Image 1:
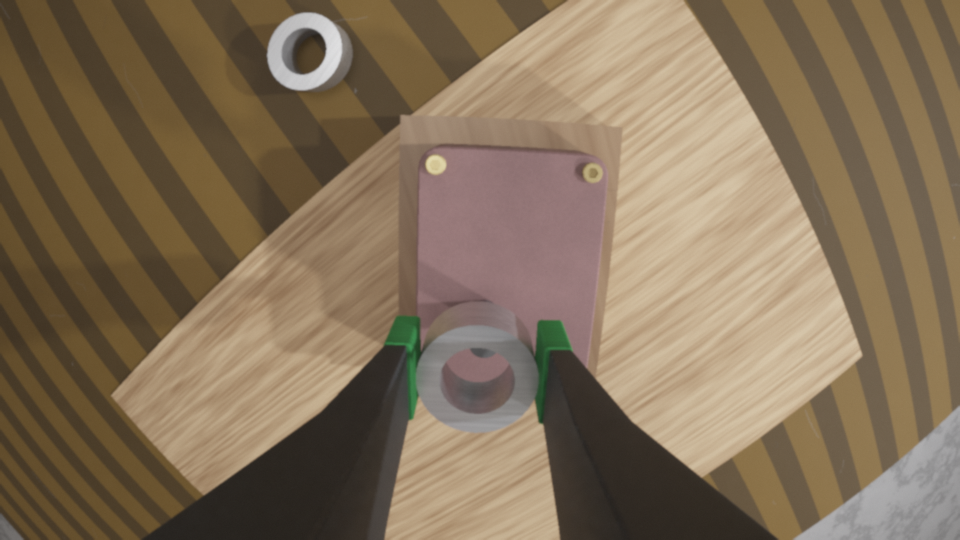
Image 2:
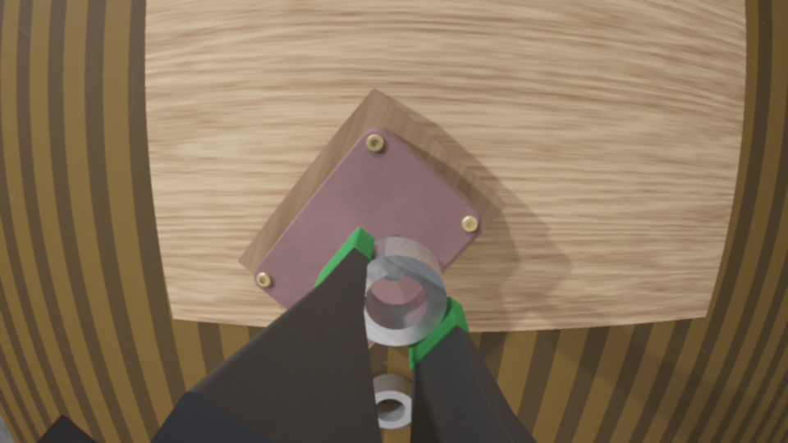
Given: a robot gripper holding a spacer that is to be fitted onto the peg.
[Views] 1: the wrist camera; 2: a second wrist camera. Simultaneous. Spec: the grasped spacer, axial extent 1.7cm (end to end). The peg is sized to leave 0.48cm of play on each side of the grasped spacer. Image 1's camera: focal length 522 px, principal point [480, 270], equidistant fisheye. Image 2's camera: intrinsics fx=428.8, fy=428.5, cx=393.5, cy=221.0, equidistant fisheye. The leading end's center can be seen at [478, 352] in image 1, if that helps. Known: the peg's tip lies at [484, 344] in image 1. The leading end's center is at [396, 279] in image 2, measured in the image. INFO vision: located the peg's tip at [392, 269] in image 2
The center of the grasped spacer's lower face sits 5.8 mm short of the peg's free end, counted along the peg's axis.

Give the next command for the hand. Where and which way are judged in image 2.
It's lined up and straight, so guide it straight on.
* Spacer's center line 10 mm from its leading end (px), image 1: [477, 369]
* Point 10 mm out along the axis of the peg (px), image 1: [484, 359]
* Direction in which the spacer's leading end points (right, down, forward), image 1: [0.01, -0.28, 0.96]
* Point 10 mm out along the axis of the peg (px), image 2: [392, 281]
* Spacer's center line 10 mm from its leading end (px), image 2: [396, 293]
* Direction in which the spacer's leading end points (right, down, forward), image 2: [0.01, -0.28, 0.96]
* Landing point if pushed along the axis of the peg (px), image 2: [396, 272]
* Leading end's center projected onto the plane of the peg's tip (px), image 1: [478, 343]
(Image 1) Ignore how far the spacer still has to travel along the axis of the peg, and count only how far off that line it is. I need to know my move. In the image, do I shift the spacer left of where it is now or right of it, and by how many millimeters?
Right of it, 1.7 mm
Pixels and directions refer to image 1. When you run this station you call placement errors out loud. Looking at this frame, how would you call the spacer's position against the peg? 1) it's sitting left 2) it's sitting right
1
